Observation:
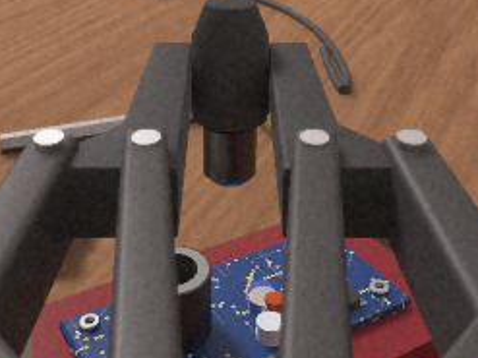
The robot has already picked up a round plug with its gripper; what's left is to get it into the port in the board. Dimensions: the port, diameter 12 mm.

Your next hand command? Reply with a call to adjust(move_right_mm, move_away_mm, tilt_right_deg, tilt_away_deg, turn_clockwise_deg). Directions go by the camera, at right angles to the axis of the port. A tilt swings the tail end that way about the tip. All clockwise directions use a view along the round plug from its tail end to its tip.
adjust(-12.9, 7.2, 0, -2, 0)
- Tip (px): [229, 177]
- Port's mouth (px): [171, 269]
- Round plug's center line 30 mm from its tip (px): [230, 41]
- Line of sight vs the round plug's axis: 62 deg
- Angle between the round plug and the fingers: 95 deg
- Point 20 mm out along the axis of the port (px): [170, 187]
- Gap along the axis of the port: 26 mm
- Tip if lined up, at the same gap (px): [170, 162]
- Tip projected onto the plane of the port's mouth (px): [229, 288]
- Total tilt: 2 deg
